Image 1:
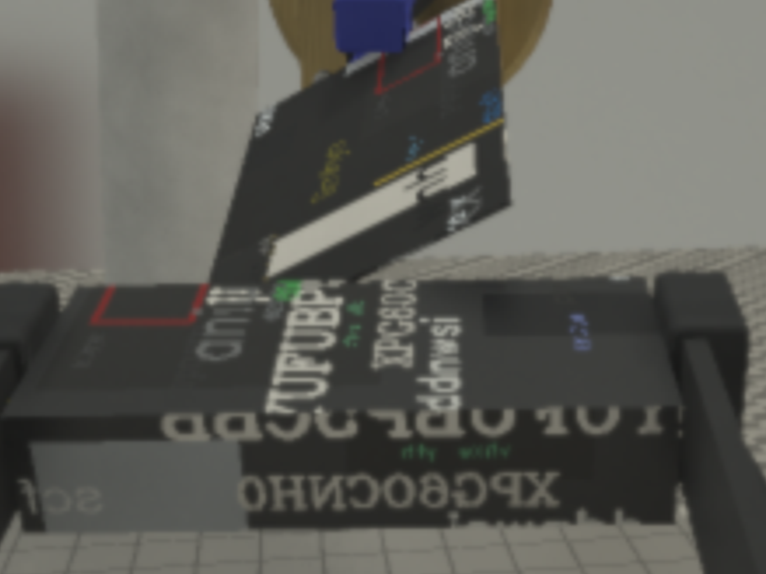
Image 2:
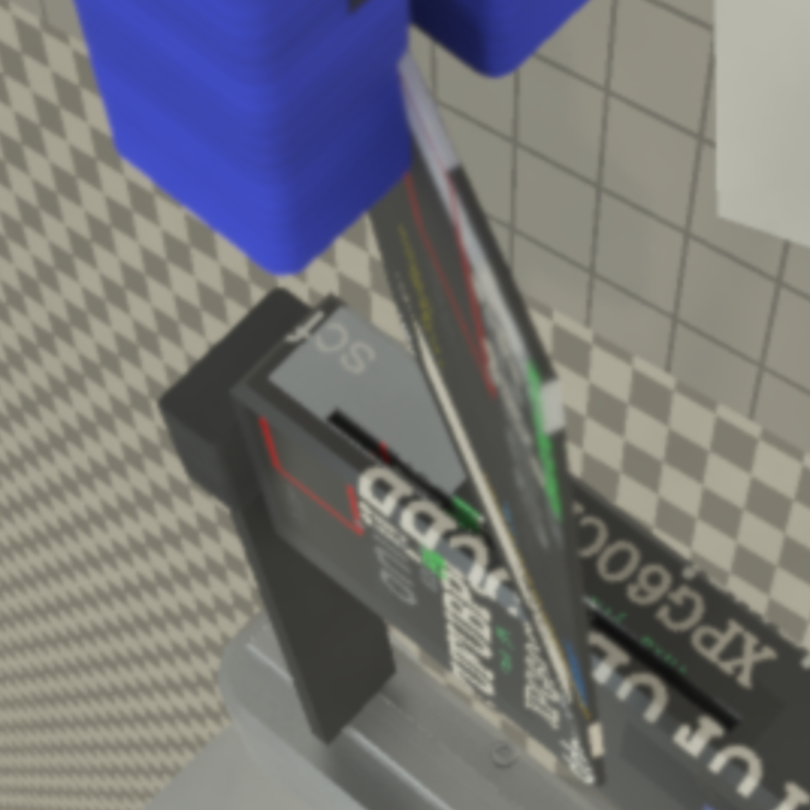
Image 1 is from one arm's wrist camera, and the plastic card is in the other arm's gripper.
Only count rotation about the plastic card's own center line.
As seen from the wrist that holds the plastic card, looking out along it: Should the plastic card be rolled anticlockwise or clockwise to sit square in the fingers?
Anticlockwise
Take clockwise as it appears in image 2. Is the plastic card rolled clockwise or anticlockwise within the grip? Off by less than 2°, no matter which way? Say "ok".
Clockwise
